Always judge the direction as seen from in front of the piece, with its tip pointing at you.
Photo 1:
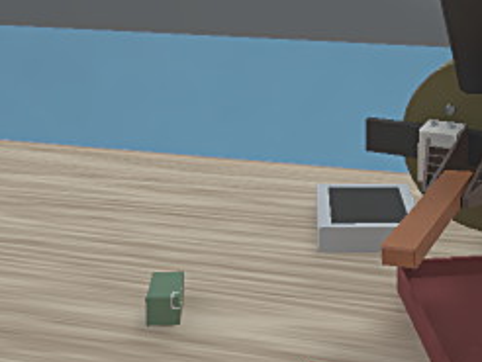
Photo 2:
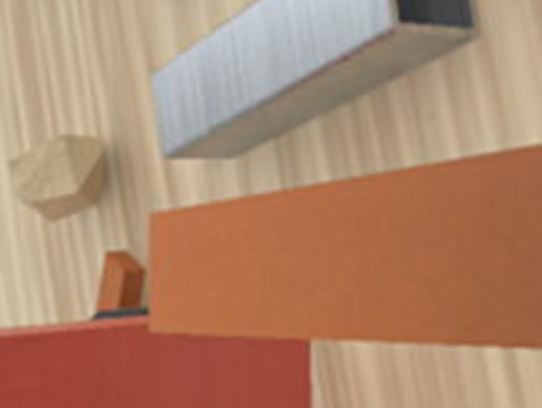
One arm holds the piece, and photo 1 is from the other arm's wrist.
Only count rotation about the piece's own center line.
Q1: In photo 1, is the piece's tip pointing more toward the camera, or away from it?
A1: Toward
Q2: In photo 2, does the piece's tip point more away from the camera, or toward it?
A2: Away
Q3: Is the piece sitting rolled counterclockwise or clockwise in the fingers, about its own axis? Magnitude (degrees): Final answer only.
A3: 4° counterclockwise
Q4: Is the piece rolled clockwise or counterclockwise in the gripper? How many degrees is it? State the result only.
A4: 4° counterclockwise
